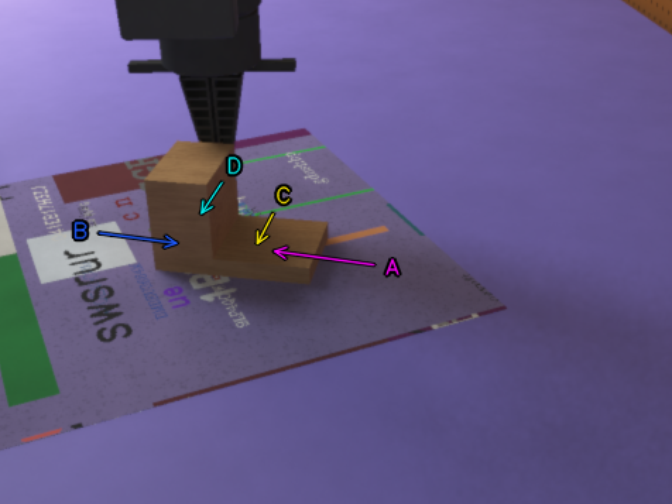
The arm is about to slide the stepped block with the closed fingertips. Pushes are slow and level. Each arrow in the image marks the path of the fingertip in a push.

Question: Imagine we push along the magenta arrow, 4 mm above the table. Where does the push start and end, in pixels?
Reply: From [374, 264] to [274, 251]

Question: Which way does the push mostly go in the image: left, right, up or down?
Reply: left

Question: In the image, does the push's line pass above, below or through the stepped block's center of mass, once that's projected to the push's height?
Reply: Through it

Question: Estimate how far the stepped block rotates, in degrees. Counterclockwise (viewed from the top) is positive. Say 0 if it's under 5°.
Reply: 0
